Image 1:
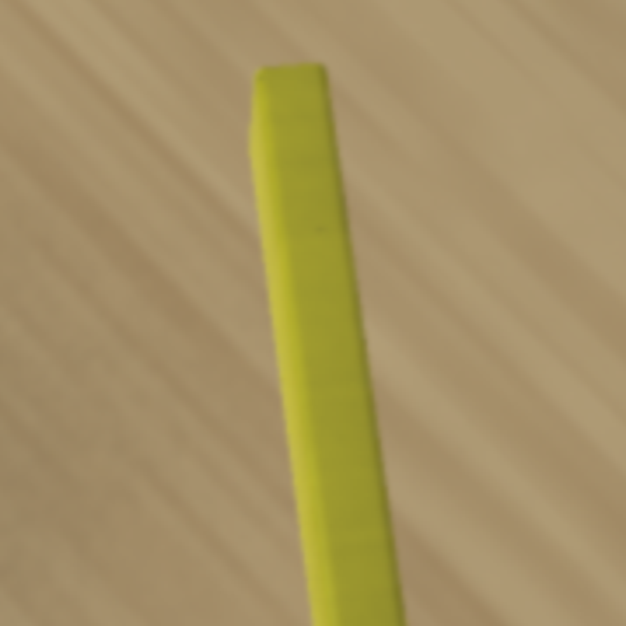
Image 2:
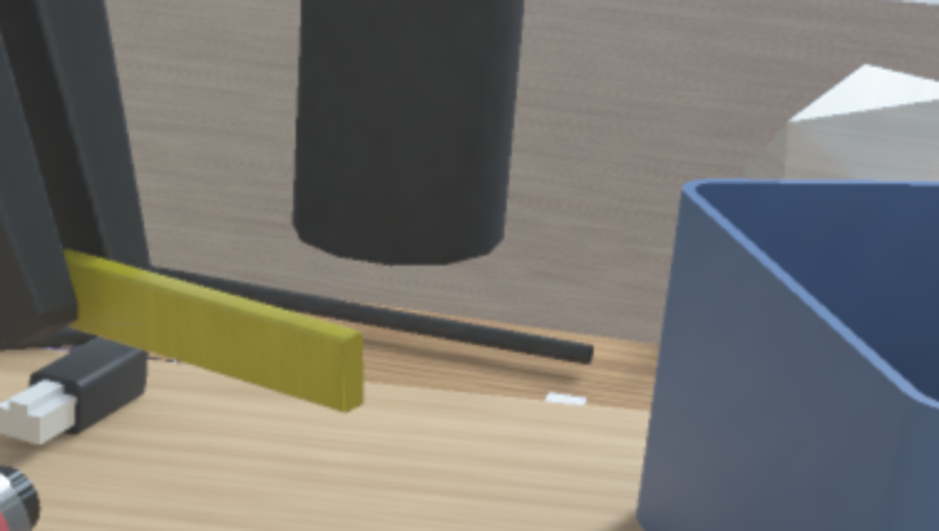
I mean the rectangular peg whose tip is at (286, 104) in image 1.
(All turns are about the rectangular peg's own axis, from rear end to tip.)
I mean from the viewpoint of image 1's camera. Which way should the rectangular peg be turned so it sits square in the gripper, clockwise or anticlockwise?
Anticlockwise

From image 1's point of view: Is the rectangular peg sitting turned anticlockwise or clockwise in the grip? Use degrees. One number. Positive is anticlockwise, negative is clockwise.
-5

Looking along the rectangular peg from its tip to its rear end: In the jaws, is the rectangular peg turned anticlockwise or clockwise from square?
Anticlockwise

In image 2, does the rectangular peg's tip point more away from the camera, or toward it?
Toward

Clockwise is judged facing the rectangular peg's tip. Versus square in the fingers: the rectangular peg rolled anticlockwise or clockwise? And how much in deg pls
Anticlockwise, 5 degrees
